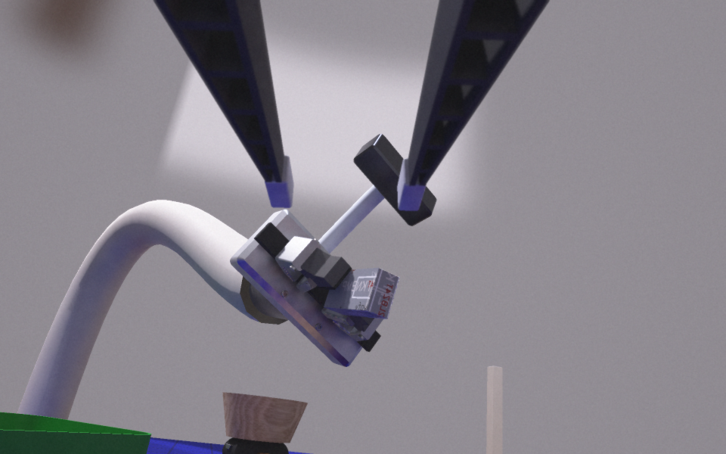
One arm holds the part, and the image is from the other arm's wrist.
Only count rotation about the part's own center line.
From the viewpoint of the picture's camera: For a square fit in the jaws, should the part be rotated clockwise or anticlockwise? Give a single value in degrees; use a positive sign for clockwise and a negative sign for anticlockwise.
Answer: 22
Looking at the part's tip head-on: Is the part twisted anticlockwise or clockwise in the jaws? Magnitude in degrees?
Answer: 22° anticlockwise
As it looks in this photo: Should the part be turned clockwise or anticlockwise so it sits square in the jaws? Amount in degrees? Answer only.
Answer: 22° clockwise
